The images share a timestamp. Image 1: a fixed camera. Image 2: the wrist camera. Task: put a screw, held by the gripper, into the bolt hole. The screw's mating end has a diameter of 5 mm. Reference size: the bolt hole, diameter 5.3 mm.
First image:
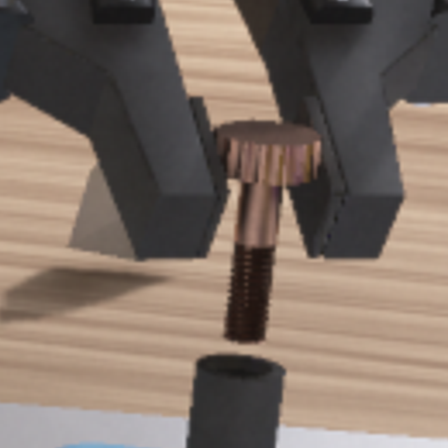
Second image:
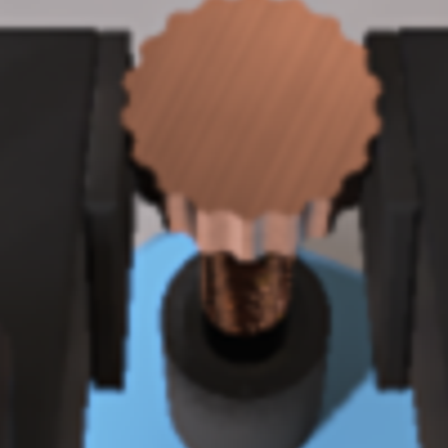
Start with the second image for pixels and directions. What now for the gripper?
It's lined up and straight, so push it straight in.
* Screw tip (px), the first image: (244, 338)
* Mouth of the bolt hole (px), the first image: (240, 366)
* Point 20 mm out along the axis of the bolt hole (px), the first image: (261, 198)
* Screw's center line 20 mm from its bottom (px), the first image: (263, 169)
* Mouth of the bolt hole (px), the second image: (245, 317)
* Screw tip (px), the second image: (245, 295)
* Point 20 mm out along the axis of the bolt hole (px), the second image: (246, 173)
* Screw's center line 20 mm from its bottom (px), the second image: (250, 142)
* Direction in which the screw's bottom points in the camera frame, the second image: [0.00, 0.46, 0.89]
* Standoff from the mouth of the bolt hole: 3 mm
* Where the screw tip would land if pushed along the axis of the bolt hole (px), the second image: (245, 316)
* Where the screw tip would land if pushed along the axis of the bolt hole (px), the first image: (240, 367)
